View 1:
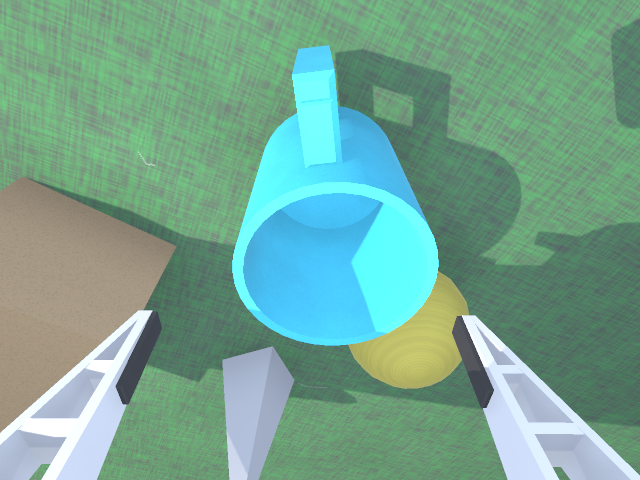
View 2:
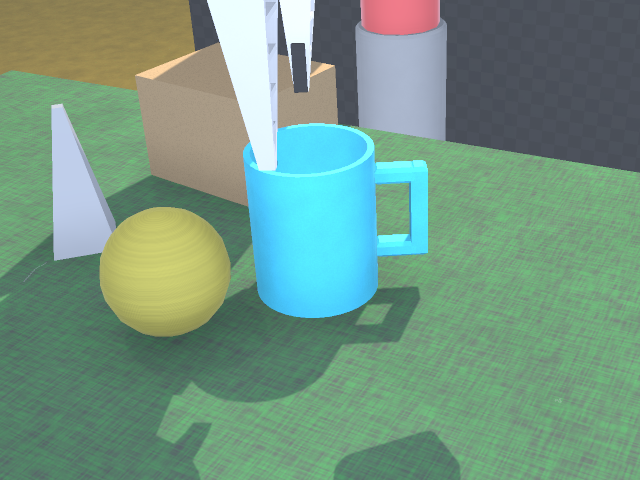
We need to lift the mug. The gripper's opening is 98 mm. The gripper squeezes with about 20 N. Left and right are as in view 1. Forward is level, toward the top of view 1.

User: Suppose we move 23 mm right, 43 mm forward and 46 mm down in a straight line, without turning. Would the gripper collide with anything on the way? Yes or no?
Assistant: No
